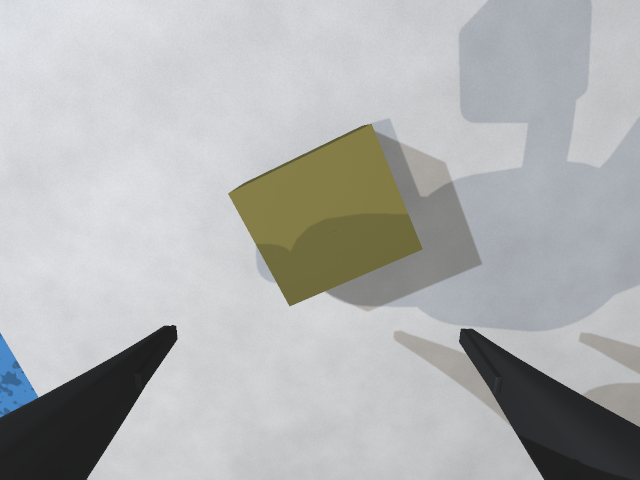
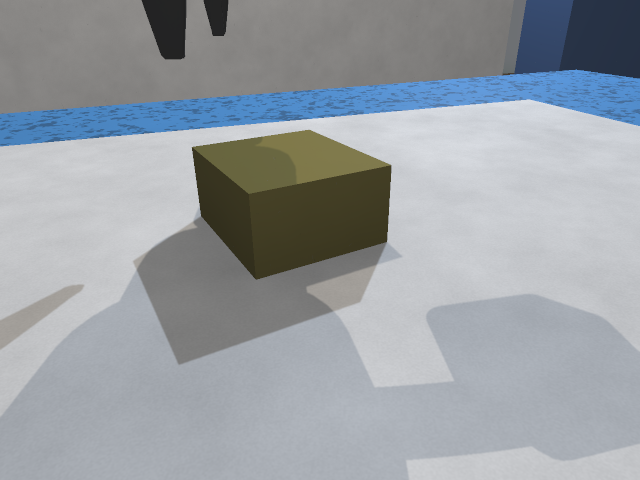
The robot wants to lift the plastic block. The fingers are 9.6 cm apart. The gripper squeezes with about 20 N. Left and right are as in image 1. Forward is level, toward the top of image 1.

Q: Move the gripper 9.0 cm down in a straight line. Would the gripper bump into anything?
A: Yes.
